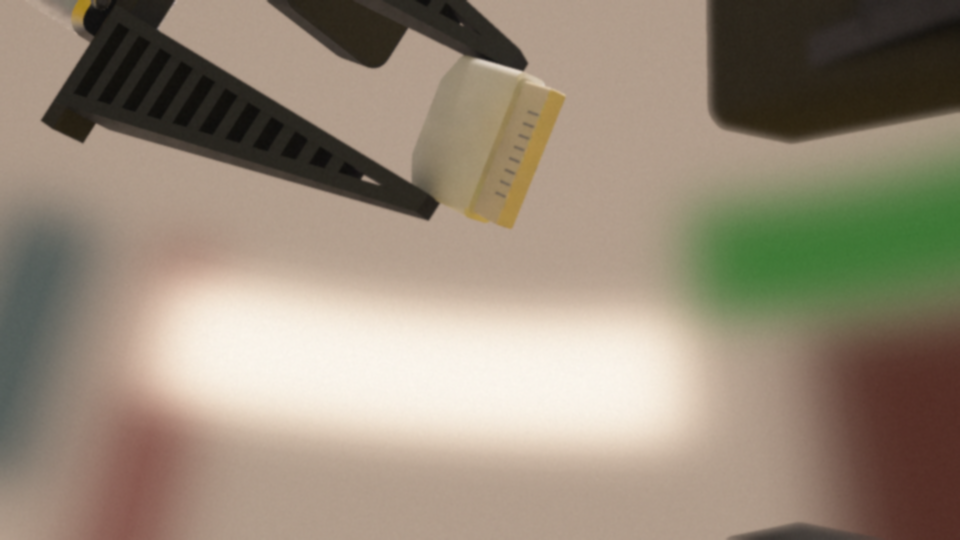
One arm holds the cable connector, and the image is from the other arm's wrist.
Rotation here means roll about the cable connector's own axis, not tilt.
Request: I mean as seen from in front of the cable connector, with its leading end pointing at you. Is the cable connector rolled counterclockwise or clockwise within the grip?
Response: Counterclockwise
